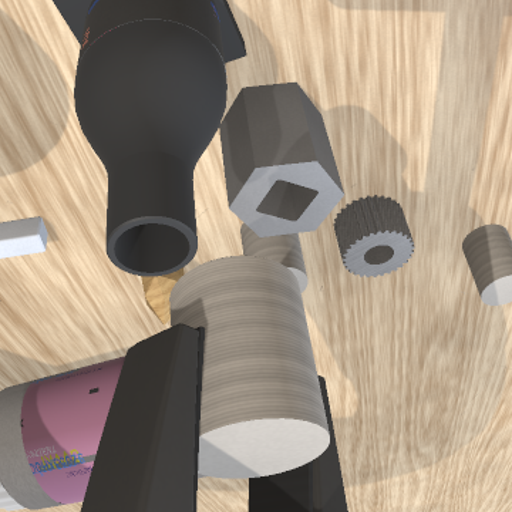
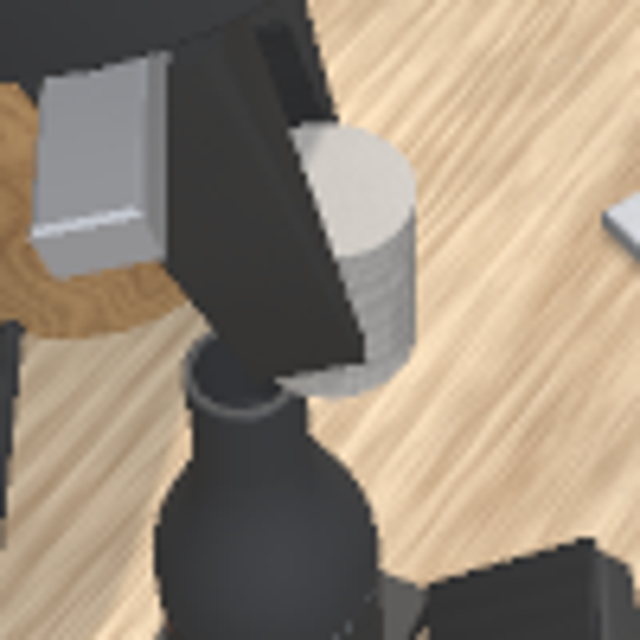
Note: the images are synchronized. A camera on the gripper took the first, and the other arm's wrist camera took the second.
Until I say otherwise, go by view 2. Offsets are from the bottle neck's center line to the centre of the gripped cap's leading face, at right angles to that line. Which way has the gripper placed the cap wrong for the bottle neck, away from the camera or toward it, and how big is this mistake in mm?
Toward the camera, 7.3 mm.

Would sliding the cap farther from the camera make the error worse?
No

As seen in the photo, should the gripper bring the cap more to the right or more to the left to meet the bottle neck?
It should bring it more to the left.
